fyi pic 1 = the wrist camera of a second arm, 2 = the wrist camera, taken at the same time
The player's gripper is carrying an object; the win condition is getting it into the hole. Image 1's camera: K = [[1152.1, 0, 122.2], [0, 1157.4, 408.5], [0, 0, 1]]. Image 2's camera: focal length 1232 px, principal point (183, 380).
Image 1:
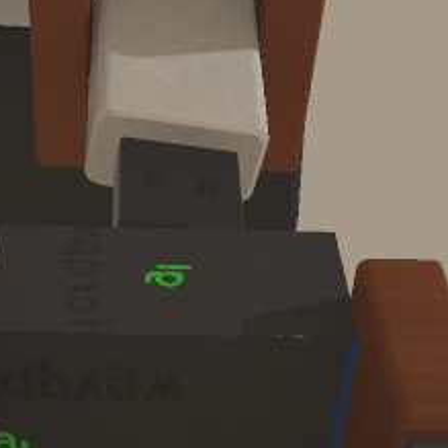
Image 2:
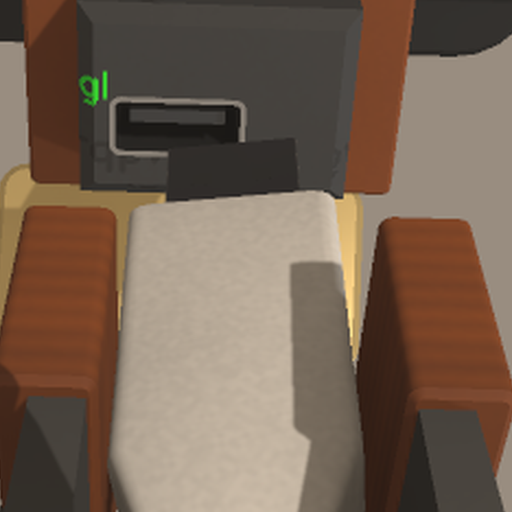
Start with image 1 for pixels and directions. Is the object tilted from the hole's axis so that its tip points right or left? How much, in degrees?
0 degrees
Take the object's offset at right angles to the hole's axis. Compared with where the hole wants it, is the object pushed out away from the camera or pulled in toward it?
Pushed out
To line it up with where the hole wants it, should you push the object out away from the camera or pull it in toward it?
Pull in
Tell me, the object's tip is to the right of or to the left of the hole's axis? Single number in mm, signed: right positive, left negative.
5.4
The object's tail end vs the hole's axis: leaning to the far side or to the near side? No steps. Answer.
near side
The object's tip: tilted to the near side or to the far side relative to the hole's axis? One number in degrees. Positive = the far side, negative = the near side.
10
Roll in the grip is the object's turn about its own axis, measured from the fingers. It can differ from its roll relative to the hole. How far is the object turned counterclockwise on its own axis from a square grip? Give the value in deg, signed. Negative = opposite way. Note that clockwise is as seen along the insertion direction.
8
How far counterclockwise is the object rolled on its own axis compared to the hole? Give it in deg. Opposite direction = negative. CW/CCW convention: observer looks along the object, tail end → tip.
8
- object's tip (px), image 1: (177, 242)
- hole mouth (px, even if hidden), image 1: (119, 294)
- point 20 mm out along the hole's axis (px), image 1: (121, 178)
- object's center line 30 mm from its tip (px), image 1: (172, 54)
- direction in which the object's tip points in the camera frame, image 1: [-0.01, 0.78, -0.62]
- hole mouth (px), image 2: (177, 128)
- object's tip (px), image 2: (233, 162)
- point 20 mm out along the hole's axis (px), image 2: (173, 215)
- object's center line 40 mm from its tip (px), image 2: (237, 477)
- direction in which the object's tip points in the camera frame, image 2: [0.02, -0.69, 0.72]
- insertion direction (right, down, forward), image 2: [0.01, -0.55, 0.83]
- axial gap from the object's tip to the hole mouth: 9.3 mm
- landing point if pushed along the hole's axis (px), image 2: (231, 124)
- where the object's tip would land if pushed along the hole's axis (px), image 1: (180, 300)
